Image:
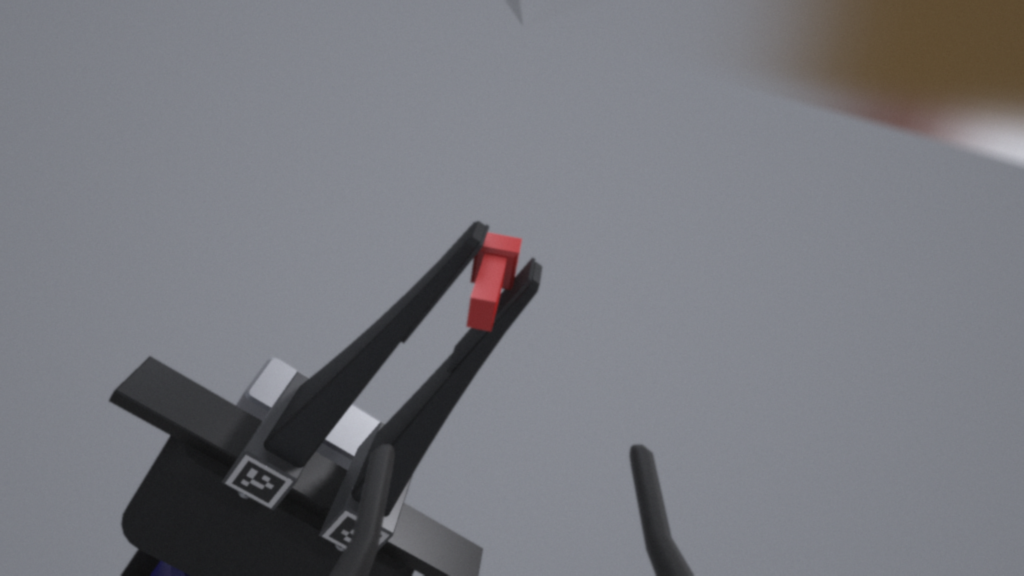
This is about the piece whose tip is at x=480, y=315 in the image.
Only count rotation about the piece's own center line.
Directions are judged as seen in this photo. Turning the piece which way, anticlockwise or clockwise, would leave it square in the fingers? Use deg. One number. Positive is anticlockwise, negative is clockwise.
-28
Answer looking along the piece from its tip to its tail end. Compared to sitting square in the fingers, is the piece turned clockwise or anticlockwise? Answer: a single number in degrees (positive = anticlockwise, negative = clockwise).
28
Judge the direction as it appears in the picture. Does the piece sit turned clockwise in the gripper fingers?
no
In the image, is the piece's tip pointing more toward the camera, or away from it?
toward
